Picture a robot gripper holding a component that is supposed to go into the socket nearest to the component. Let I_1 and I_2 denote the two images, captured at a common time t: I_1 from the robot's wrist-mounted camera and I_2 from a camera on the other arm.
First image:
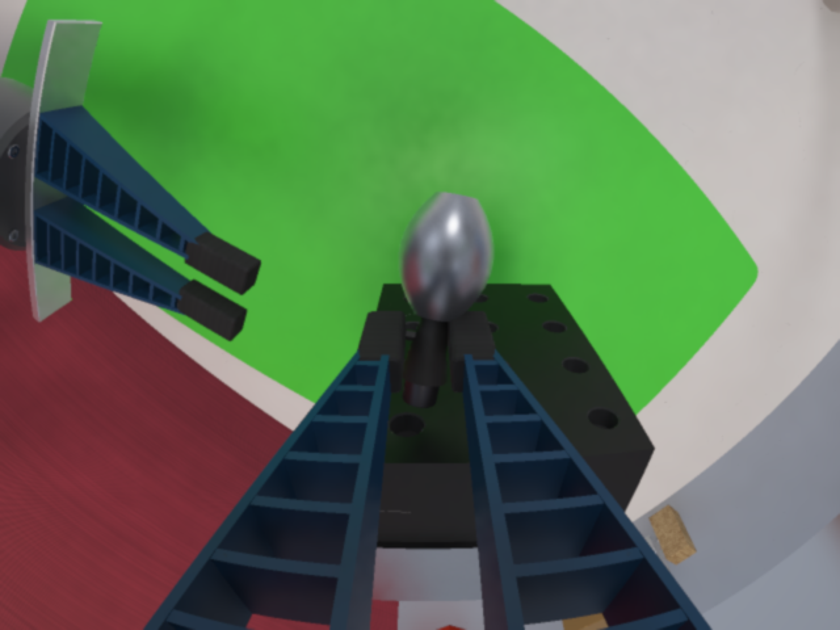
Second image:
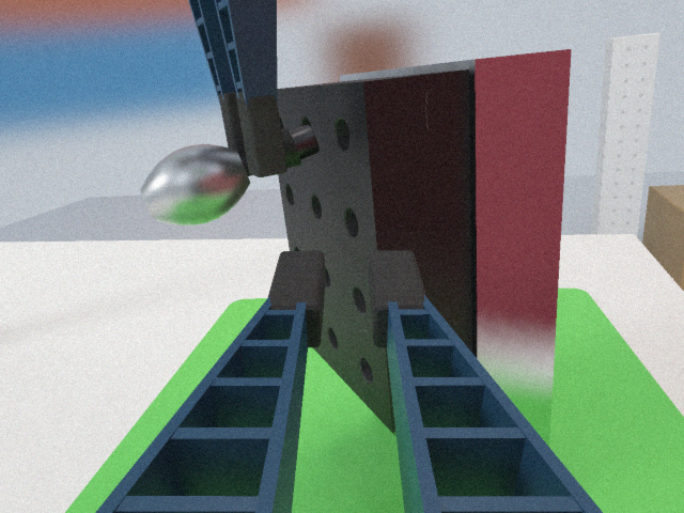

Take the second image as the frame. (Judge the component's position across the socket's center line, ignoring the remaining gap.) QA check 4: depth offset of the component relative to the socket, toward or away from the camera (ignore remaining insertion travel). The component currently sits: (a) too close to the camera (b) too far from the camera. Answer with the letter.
b
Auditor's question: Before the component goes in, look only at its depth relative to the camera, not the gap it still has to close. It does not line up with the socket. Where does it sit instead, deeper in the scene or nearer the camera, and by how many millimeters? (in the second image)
Deeper in the scene, 3.4 mm
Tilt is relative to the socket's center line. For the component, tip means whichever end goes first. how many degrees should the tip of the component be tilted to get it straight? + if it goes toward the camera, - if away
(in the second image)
-12°
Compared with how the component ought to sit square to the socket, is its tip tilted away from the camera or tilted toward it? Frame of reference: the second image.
Toward it
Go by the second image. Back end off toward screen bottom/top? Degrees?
Toward screen bottom, 12°
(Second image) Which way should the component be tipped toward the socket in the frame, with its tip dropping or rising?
dropping
